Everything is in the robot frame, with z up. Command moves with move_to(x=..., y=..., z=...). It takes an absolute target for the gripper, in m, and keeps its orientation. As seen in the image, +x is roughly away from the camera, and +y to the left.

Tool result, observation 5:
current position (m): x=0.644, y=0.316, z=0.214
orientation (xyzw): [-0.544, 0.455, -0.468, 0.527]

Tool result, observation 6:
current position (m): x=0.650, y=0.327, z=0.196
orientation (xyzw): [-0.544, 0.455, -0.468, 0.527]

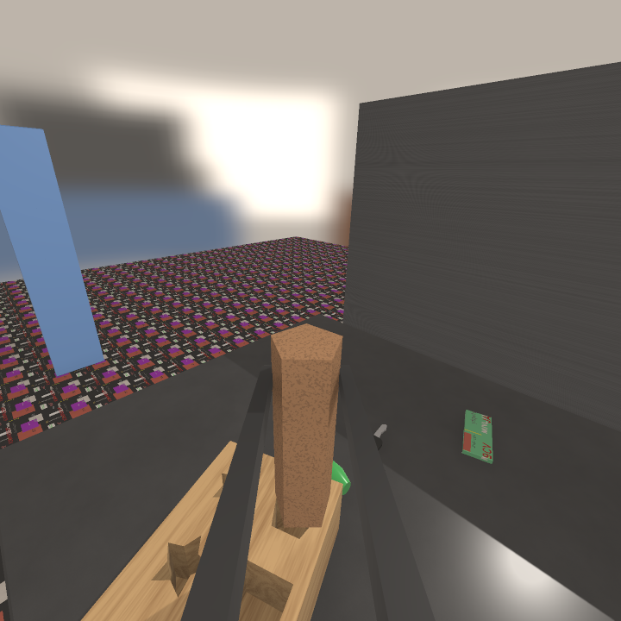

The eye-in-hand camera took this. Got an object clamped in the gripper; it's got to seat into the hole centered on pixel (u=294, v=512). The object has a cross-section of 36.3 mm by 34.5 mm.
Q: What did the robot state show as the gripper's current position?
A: x=0.650, y=0.327, z=0.196
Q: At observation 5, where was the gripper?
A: x=0.644, y=0.316, z=0.214
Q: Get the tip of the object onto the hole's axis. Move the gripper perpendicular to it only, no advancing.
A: move_to(x=0.671, y=0.336, z=0.196)
